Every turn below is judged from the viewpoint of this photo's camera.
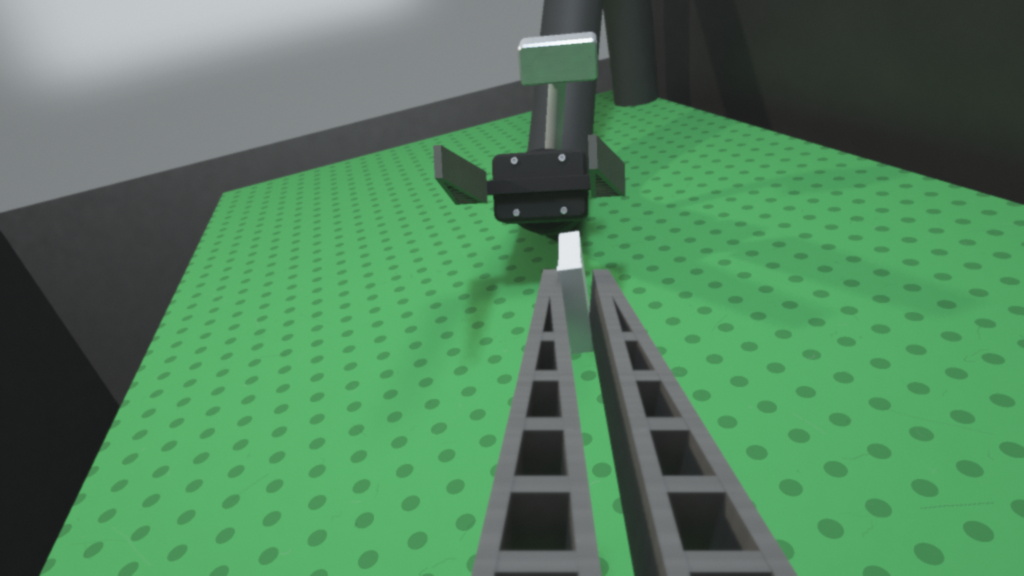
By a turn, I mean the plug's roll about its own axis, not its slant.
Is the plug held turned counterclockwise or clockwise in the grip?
Counterclockwise
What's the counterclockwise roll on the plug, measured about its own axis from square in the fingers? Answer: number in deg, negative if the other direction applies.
+11
